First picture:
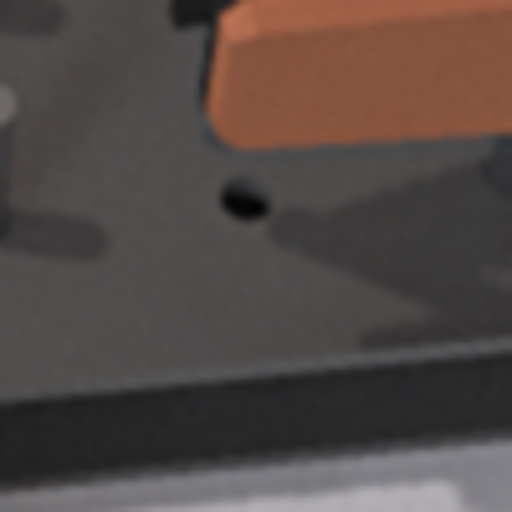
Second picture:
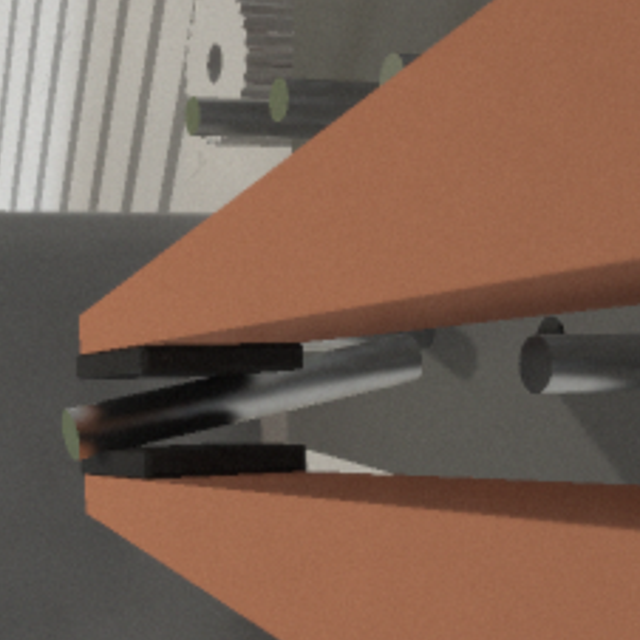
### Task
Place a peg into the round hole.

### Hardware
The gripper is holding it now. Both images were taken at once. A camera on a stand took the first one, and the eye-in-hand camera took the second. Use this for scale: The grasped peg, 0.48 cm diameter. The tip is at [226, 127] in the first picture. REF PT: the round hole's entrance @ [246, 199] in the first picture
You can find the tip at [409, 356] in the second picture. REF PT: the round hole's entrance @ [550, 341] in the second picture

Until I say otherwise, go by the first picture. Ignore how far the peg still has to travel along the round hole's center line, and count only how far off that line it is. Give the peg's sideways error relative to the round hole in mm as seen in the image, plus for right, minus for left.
-3.0 mm
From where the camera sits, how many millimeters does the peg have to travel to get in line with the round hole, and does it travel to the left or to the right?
3.0 mm, to the right
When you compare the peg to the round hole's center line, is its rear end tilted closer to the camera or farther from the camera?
Closer
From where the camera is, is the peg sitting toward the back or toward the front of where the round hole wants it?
front
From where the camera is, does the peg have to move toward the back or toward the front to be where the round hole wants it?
back
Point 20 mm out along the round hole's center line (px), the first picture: [271, 68]
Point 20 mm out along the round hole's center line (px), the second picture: [372, 345]
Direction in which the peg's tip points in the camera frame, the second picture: [0.92, -0.22, 0.34]
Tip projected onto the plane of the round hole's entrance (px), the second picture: [529, 354]
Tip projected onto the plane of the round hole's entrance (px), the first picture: [210, 216]
